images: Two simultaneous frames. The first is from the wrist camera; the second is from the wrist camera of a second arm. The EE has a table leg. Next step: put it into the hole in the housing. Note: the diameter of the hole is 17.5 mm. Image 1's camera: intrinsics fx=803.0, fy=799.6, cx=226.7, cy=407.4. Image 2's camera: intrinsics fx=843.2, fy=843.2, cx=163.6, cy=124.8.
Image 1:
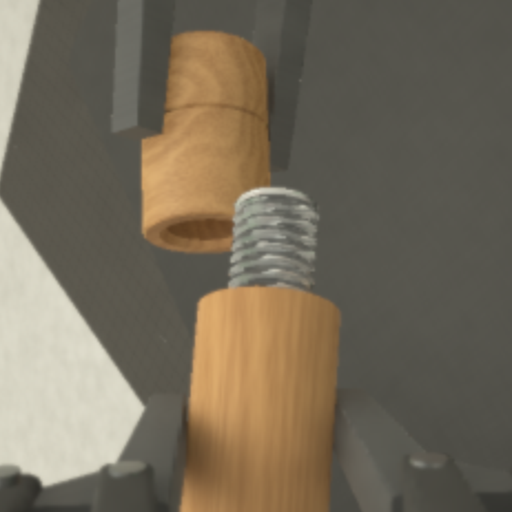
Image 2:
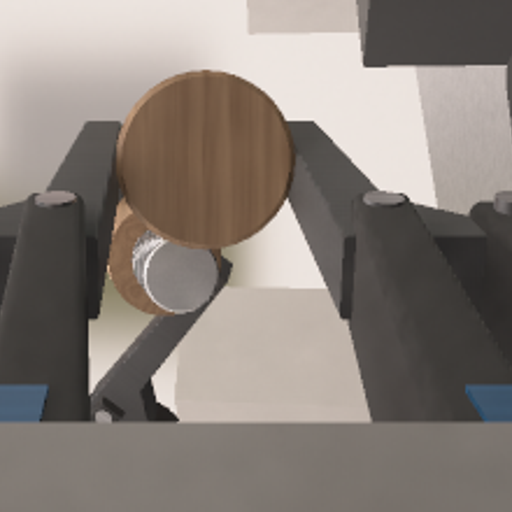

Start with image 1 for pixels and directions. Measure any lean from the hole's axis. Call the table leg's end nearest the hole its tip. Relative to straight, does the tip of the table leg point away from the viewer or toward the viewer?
away
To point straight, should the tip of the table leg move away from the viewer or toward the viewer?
toward
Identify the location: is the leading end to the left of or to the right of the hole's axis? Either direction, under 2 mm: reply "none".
Right
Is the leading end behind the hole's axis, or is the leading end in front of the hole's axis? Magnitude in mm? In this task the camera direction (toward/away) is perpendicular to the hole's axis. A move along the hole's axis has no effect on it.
In front, 21.6 mm
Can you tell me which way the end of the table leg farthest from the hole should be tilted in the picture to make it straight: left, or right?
Right
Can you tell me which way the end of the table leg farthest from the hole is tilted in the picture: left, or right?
Left
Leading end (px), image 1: x=276, y=205
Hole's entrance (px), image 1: x=207, y=235
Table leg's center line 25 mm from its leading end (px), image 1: x=267, y=333
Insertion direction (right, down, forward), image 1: [-0.03, -0.99, 0.10]
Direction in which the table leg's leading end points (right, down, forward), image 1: [0.08, -0.98, 0.21]
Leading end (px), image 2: x=181, y=274
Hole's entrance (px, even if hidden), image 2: x=196, y=147
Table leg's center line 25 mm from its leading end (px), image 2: x=162, y=255
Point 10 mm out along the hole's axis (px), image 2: x=194, y=145
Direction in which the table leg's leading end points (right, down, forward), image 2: [0.15, 0.00, -0.99]
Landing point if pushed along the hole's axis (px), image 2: x=182, y=276
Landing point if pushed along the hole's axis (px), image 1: x=276, y=196
